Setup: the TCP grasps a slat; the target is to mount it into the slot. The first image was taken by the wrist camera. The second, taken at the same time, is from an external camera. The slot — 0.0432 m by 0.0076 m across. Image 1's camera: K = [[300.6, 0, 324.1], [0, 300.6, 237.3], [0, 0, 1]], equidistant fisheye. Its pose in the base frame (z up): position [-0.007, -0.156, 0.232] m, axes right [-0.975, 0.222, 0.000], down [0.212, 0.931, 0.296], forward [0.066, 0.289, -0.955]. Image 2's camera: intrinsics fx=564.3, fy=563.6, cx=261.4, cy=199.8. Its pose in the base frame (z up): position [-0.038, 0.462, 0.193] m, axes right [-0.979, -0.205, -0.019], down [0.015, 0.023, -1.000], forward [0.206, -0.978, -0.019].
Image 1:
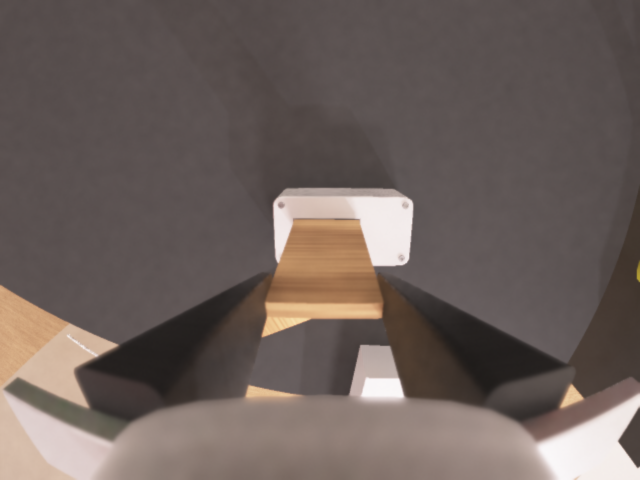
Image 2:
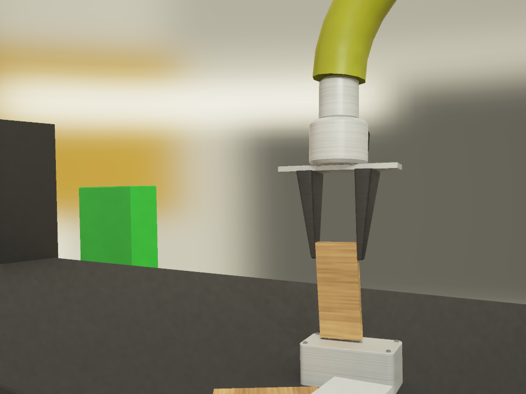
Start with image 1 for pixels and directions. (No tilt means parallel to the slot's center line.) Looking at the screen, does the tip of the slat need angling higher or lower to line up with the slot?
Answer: Lower

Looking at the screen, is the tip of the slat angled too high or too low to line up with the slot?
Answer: Too high

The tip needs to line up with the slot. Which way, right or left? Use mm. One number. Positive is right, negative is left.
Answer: 0.1
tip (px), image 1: (326, 224)
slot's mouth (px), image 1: (326, 224)
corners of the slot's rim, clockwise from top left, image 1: (294, 218), (359, 218), (359, 229), (294, 229)
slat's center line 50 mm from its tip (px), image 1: (325, 256)
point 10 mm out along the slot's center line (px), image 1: (326, 228)
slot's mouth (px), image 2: (341, 339)
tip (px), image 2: (341, 338)
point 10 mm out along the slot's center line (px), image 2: (341, 330)
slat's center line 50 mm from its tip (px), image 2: (338, 289)
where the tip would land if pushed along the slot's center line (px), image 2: (341, 339)
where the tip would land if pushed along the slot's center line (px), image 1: (326, 223)
